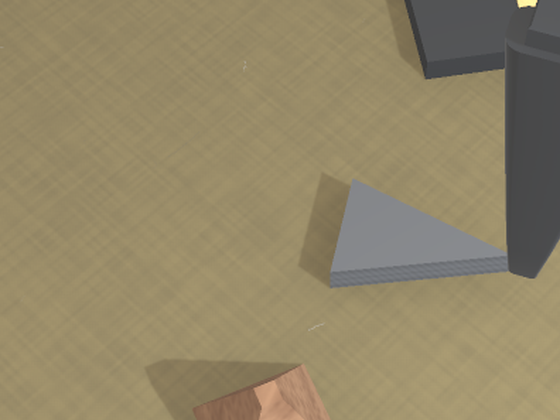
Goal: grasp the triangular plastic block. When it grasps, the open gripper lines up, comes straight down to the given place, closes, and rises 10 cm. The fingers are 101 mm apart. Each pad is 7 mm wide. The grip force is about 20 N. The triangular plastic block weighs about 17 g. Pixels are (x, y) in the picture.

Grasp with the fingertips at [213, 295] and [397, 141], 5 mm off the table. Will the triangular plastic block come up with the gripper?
No.
